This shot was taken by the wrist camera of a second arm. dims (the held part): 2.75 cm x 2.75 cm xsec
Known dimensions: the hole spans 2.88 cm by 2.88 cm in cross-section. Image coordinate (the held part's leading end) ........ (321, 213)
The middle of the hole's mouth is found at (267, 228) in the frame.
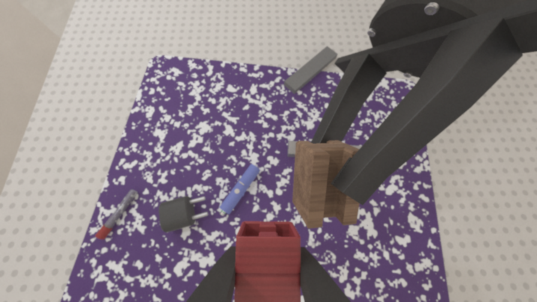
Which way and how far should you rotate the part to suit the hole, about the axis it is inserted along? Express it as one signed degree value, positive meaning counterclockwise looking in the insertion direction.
-9°
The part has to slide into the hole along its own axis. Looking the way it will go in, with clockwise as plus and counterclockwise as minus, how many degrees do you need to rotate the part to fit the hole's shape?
+9°
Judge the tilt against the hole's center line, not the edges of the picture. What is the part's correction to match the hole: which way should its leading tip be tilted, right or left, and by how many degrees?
Right, 3 degrees
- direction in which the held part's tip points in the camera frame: [-0.02, 0.97, 0.26]
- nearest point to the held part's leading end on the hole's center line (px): (268, 212)
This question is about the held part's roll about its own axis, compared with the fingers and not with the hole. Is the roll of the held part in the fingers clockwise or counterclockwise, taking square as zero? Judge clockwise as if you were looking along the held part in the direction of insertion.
clockwise
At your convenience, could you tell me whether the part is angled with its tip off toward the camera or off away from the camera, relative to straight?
Away
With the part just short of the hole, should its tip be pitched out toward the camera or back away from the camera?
Out toward the camera
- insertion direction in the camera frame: [-0.01, 0.99, -0.10]
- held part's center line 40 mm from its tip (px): (328, 147)
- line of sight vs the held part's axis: 59°
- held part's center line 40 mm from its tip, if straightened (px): (320, 146)
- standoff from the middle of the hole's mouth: 0.0090 m
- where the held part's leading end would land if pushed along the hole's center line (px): (321, 229)
